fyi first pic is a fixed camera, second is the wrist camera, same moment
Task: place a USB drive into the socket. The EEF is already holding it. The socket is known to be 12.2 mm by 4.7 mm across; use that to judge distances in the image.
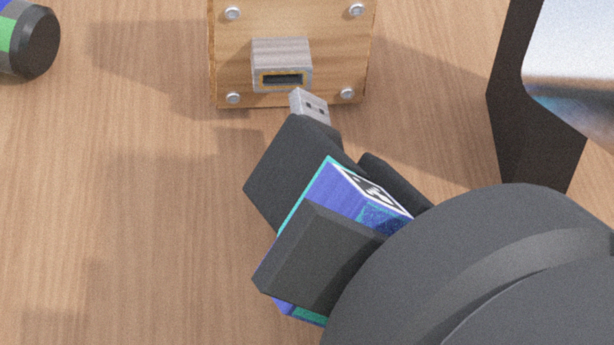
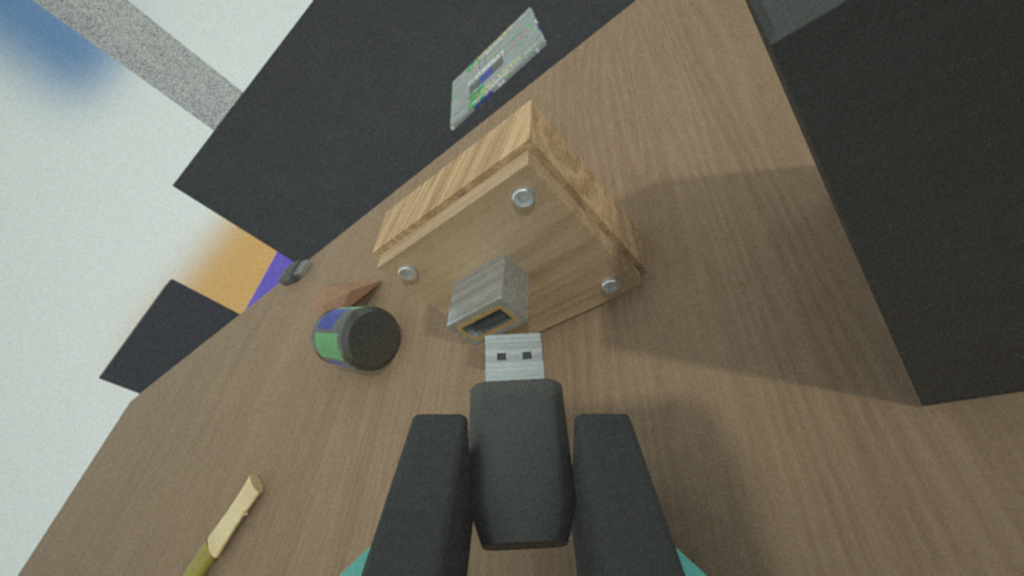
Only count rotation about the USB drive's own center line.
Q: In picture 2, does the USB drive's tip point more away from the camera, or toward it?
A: Away
